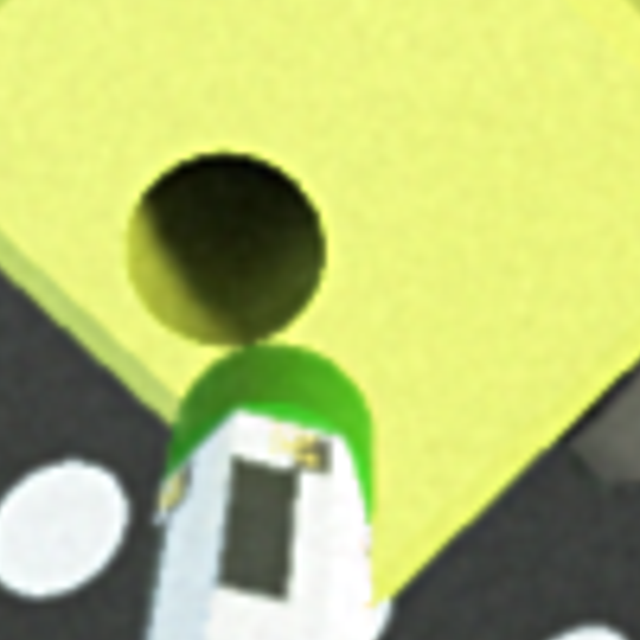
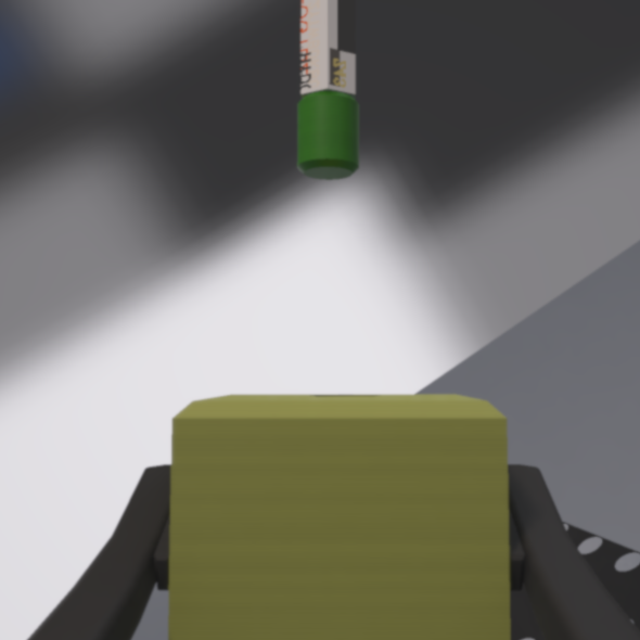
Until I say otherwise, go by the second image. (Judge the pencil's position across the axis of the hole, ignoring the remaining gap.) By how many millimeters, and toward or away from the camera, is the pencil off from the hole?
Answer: 2.6 mm toward the camera.

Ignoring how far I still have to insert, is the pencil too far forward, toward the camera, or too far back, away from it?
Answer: It's too far forward.

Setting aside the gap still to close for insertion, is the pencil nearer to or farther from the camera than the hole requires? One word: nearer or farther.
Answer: nearer

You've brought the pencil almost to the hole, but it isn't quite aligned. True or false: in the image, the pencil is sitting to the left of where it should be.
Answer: True
